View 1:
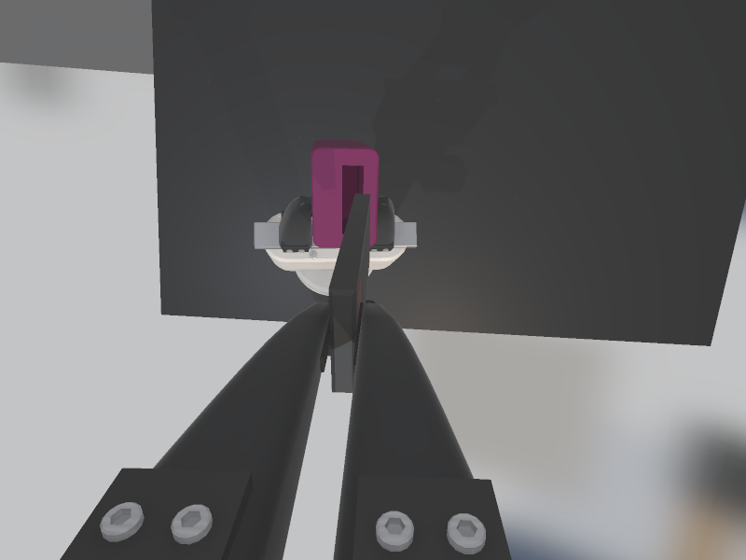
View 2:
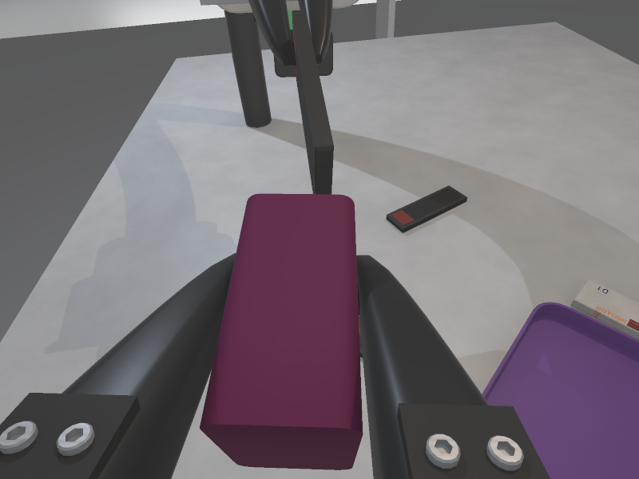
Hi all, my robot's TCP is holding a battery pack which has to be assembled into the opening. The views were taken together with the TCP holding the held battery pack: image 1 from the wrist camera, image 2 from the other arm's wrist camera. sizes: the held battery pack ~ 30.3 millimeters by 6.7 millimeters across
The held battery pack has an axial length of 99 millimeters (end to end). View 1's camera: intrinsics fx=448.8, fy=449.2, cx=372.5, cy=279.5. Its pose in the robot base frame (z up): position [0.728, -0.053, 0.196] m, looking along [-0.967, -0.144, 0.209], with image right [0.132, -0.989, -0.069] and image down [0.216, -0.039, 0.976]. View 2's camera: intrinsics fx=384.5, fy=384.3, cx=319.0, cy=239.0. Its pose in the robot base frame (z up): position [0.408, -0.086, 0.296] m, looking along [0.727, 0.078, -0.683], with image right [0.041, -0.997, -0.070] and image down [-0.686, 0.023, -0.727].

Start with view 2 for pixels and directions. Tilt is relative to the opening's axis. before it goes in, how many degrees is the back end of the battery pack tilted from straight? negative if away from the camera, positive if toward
+4°
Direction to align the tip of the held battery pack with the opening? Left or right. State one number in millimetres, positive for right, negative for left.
-2
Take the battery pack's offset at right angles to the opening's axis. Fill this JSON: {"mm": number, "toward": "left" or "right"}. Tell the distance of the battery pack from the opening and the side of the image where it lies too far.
{"mm": 2, "toward": "right"}
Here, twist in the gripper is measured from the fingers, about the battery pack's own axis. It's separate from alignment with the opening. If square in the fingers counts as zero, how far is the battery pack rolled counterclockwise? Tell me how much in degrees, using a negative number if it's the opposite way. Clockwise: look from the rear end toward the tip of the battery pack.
0
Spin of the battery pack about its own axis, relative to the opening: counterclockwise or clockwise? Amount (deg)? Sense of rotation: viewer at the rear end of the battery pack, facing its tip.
Counterclockwise, 1°
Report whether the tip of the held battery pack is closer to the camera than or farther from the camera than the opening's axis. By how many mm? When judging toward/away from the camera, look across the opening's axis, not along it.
Closer, 7 mm
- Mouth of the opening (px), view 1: (352, 200)
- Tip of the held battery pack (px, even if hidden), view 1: (362, 226)
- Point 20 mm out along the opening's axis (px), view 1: (356, 208)
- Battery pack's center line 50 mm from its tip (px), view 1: (355, 269)
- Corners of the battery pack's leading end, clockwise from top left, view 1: (357, 195), (367, 195), (367, 255), (358, 255)
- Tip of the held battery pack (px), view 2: (323, 180)
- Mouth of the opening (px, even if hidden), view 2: (314, 243)
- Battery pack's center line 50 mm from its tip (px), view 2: (309, 98)
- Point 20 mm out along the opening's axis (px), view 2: (316, 201)
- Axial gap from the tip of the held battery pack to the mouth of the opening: 24 mm
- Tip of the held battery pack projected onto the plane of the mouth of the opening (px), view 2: (322, 229)
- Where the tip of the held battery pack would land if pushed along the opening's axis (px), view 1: (358, 215)
